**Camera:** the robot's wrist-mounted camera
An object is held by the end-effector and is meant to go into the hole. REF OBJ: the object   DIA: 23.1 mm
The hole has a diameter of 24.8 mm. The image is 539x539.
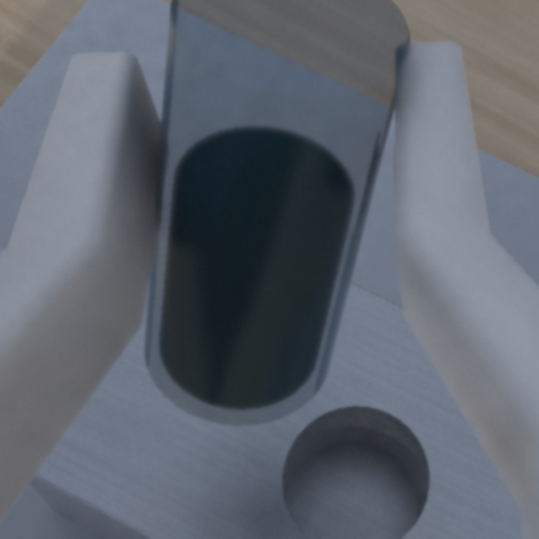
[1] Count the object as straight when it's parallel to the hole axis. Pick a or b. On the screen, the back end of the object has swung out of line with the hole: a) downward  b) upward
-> b
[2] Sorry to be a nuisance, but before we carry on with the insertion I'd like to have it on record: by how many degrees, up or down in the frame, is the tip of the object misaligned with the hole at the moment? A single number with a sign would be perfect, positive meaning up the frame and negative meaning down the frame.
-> -19.3°
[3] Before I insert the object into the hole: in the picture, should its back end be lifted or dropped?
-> Dropped
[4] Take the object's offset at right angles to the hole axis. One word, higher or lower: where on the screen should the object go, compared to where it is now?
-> lower
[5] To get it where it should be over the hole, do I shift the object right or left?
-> right
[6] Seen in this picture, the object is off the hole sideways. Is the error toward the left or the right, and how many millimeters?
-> Toward the left, 17.1 mm
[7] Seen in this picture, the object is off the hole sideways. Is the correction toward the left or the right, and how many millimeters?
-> Toward the right, 17.1 mm
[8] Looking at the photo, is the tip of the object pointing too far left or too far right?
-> It's pointing too far left.
